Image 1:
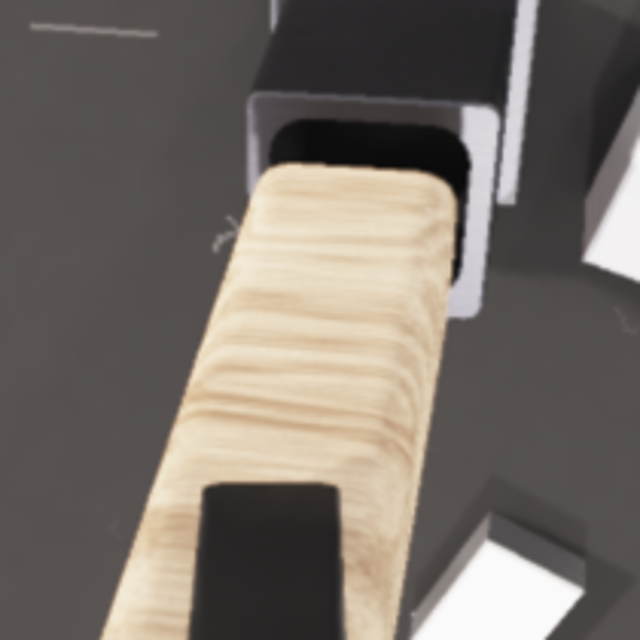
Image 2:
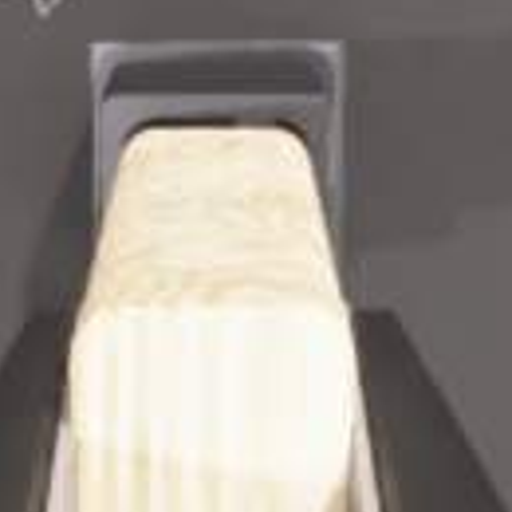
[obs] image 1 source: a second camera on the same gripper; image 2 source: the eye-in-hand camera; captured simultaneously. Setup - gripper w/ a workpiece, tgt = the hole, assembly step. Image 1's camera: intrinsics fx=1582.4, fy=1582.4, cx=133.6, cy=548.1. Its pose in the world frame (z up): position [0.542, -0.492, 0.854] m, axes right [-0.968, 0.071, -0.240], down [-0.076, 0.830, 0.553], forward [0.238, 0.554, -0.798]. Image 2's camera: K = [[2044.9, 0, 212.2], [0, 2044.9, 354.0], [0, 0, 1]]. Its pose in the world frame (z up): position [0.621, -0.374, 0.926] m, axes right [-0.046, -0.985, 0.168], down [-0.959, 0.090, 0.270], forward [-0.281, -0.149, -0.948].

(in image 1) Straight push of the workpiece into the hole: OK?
Yes. It's lined up and straight, so push it straight in.

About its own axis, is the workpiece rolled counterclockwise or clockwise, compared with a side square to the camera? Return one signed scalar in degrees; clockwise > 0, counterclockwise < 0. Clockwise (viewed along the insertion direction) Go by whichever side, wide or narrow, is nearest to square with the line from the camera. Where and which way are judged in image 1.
-10
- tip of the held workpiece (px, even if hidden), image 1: [352, 253]
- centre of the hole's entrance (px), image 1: [367, 211]
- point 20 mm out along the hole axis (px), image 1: [344, 303]
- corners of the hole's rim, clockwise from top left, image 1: [268, 115], [475, 127], [459, 300], [270, 285]
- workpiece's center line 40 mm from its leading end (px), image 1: [299, 469]
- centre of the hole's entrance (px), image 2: [215, 210]
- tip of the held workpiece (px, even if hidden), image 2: [214, 221]
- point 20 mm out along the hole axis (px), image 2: [215, 243]
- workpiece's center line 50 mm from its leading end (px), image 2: [213, 322]
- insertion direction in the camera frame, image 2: [0.00, -0.27, 0.96]
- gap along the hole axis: 9.4 mm
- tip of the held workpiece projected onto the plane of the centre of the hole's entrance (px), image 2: [214, 206]
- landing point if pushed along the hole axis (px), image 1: [363, 211]
